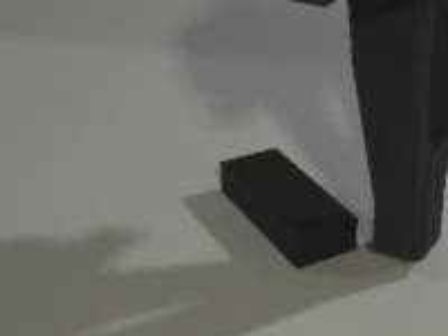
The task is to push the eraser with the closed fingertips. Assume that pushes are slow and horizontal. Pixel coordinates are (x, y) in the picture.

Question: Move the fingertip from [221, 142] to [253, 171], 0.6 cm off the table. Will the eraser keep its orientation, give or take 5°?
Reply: Yes.
